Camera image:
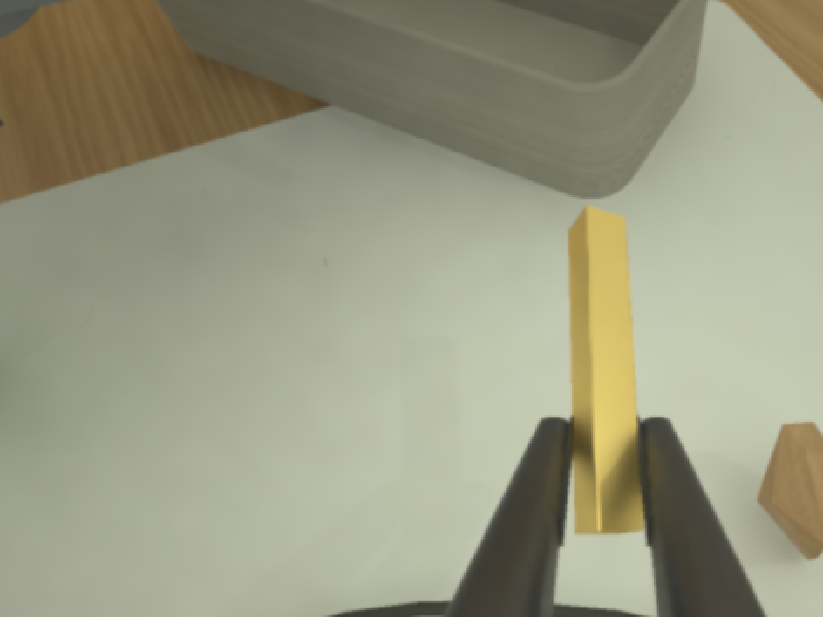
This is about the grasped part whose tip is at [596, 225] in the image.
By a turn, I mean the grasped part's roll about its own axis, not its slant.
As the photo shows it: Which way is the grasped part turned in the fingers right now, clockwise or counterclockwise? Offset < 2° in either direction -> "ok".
clockwise
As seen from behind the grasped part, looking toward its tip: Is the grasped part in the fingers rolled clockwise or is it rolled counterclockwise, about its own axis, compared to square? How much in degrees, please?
28° clockwise
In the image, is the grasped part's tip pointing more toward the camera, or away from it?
away
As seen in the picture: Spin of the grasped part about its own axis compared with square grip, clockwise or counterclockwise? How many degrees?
28° clockwise
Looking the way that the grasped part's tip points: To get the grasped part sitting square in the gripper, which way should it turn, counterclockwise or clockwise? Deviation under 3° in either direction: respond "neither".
counterclockwise
